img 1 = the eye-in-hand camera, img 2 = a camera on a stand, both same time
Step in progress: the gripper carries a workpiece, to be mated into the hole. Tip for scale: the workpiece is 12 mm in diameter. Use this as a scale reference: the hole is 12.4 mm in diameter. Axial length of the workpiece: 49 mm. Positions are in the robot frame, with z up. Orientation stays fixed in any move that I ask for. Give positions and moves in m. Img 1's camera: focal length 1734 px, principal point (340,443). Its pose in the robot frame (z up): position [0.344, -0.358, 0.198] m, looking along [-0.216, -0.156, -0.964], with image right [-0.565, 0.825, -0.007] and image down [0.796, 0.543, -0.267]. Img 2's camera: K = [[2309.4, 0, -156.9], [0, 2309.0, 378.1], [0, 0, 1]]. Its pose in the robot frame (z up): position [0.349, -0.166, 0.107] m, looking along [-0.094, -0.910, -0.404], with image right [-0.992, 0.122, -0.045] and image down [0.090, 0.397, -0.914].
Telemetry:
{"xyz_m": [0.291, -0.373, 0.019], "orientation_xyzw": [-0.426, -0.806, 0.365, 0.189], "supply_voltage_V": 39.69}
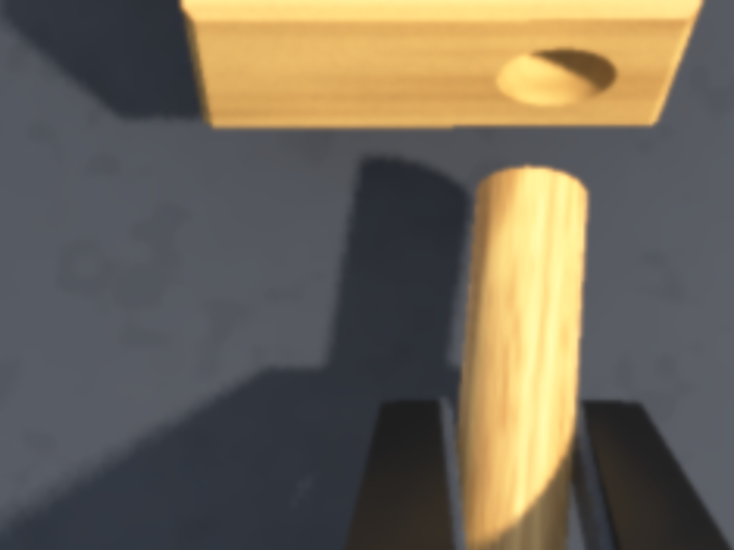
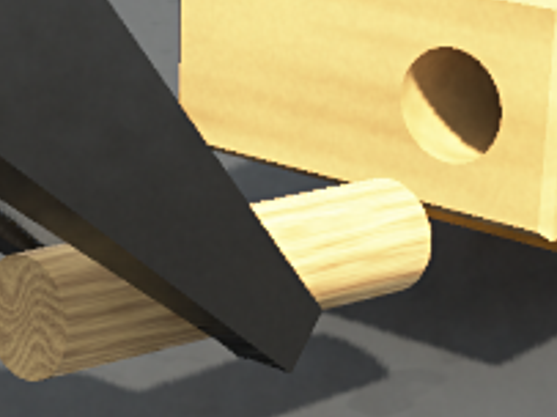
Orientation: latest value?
[-0.426, -0.806, 0.365, 0.189]
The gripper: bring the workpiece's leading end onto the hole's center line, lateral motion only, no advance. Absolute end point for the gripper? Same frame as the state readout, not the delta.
[0.290, -0.372, 0.032]
